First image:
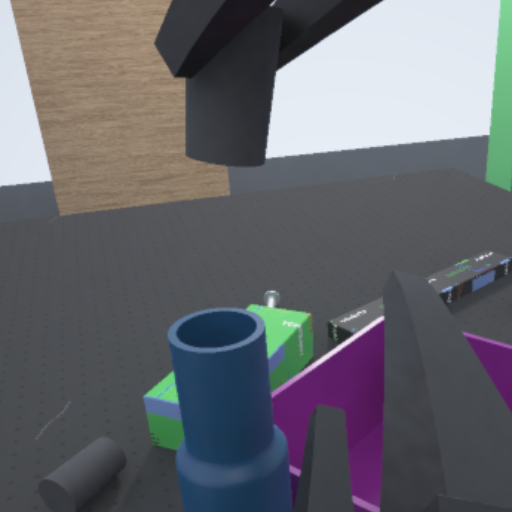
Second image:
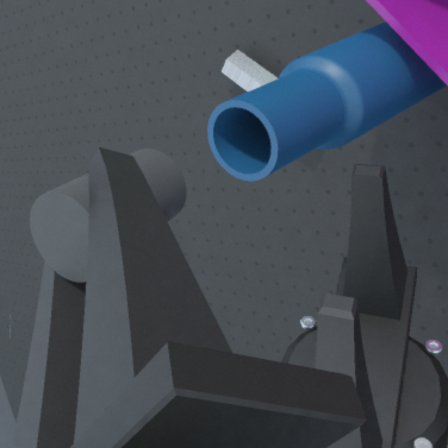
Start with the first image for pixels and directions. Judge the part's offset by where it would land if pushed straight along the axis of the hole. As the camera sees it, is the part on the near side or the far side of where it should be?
the far side

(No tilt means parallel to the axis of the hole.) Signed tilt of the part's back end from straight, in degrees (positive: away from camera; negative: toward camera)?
+2°

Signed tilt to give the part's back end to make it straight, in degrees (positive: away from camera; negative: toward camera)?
-2°

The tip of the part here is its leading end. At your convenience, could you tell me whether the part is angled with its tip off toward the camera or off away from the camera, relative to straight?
Toward

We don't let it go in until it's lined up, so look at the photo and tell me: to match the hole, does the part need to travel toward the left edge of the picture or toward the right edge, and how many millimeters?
Toward the left edge, 6.6 mm

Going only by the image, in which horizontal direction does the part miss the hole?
Rightward

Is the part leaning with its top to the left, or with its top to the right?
Top to the right
